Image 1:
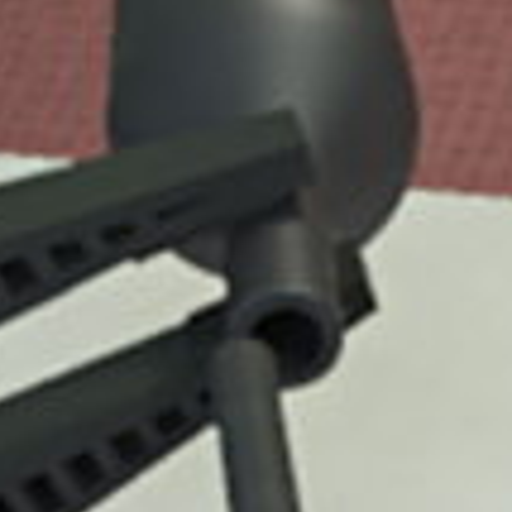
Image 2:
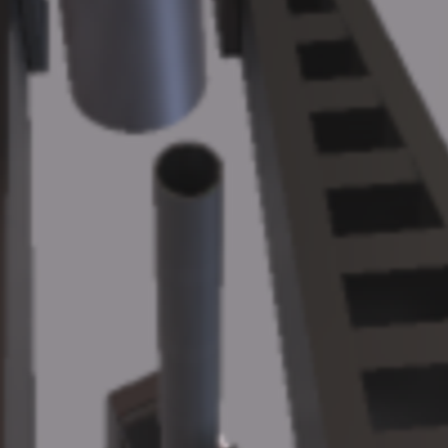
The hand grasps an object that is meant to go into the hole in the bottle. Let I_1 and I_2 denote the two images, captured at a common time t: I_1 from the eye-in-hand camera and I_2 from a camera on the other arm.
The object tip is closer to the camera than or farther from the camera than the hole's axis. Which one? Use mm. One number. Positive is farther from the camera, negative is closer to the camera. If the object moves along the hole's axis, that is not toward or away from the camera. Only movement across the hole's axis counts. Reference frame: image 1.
-3.0
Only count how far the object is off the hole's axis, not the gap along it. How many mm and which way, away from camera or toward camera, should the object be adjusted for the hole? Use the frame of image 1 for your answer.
3.0 mm away from the camera.
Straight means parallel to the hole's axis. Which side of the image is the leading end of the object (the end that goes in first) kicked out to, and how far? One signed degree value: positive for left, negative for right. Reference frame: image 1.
3°
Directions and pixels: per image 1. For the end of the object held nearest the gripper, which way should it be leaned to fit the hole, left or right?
left
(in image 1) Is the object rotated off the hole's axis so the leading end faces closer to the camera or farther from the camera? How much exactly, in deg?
closer, 1°
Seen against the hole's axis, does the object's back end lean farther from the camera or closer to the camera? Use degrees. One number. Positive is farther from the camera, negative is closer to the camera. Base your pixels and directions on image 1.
1
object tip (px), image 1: x=242, y=368
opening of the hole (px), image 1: x=285, y=341
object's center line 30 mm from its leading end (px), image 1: x=264, y=510
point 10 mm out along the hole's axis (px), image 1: x=290, y=382
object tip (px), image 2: x=188, y=170
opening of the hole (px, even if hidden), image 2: x=138, y=82
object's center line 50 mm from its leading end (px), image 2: x=189, y=395
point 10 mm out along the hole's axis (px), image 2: x=143, y=140
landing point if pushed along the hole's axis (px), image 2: x=184, y=108
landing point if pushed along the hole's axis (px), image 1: x=239, y=325
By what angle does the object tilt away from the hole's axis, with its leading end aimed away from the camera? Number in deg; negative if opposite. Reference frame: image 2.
-2
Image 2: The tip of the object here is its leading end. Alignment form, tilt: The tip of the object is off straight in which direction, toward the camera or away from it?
The tip is off straight by 2° toward the camera.
